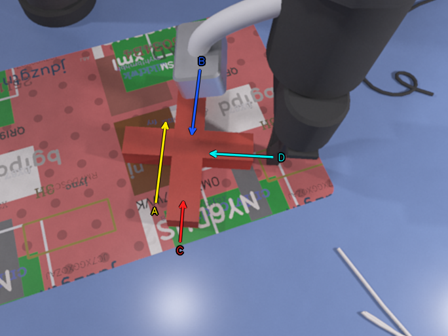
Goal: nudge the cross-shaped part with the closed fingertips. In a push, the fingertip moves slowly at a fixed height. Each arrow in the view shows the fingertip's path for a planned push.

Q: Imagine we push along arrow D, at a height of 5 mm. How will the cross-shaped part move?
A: It slides along with almost no turn.
